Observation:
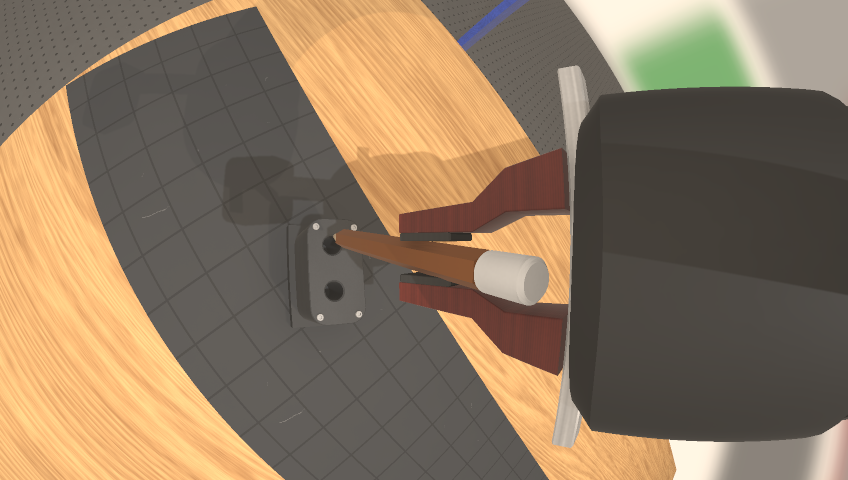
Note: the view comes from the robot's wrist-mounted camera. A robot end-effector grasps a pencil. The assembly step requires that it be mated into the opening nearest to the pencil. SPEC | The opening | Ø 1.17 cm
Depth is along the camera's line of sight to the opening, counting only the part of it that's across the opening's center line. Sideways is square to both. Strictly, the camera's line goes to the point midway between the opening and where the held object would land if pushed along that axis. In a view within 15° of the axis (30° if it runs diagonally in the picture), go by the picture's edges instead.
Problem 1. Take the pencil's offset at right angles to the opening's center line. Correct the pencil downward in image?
Yes

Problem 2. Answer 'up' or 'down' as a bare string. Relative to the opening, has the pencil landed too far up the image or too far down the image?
up

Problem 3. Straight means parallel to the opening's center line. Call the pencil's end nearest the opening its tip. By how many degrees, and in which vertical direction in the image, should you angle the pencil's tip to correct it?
11° down

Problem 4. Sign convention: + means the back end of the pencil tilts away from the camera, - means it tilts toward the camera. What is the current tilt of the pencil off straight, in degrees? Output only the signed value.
-8

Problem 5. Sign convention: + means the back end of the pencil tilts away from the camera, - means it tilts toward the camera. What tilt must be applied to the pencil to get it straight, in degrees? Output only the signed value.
+8
